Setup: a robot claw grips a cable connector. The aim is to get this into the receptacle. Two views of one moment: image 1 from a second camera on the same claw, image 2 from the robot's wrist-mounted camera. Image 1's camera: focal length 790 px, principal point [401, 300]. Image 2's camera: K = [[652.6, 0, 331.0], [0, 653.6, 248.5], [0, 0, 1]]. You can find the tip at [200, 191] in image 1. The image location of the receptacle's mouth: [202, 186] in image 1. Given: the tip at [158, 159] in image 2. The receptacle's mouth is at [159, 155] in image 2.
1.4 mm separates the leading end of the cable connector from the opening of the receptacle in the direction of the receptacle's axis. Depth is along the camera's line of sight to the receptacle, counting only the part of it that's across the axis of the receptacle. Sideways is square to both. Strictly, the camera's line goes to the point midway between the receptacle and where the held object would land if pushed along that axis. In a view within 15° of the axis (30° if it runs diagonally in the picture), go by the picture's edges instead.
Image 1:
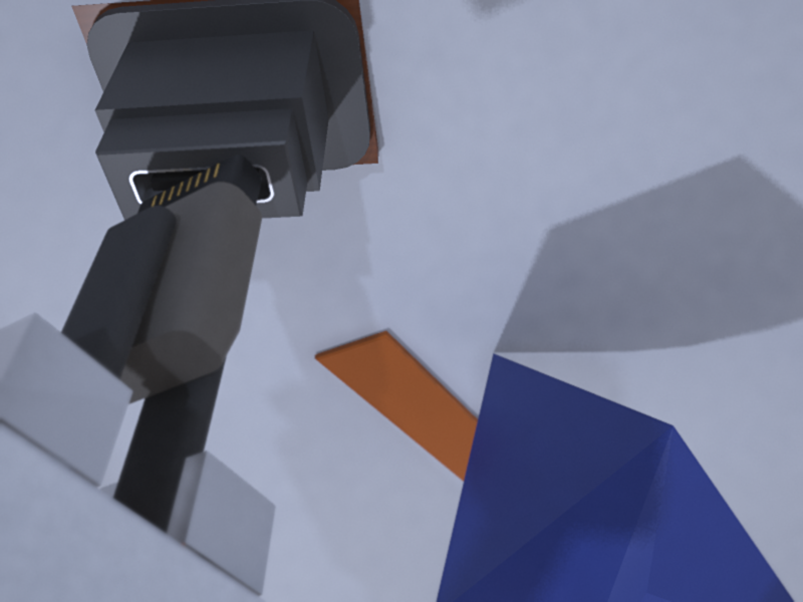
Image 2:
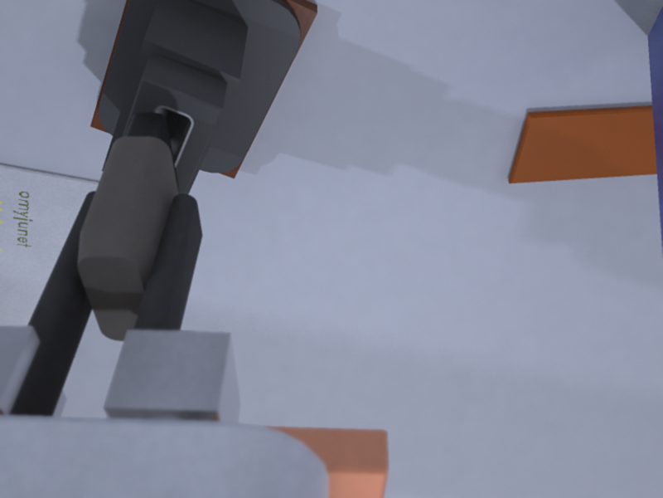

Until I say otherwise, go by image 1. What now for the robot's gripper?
Turn the cable connector 25° clockwise, as seen from its tail end. Then push it straight in.
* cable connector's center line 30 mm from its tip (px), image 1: [161, 324]
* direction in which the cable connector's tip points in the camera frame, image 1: [0.01, -0.73, 0.69]
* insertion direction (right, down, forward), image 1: [0.01, -0.73, 0.69]
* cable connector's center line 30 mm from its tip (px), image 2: [128, 265]
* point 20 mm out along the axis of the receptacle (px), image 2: [141, 220]
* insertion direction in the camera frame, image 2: [-0.02, -0.70, 0.71]
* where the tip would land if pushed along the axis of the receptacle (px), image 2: [159, 155]
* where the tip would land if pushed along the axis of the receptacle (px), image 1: [201, 186]
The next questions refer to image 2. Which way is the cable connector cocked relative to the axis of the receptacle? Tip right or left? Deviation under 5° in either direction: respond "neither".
neither
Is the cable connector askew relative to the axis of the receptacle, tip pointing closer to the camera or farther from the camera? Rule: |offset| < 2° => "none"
none
